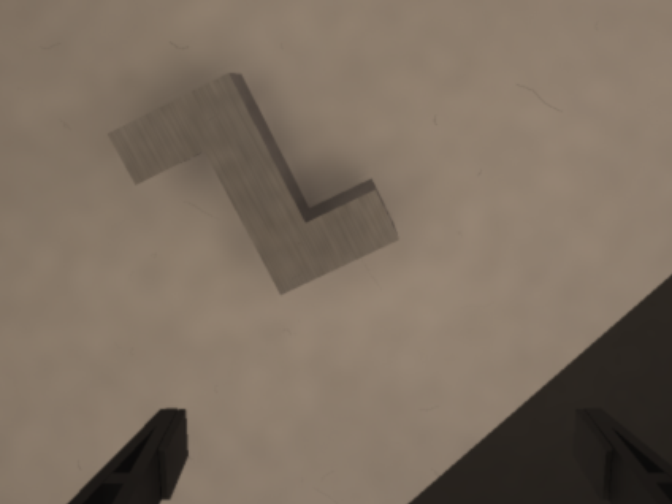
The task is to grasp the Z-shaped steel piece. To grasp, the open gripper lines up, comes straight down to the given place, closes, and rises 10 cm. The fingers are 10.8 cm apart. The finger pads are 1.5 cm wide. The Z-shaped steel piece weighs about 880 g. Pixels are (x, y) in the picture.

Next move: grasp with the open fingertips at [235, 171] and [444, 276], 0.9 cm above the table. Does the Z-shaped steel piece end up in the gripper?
No
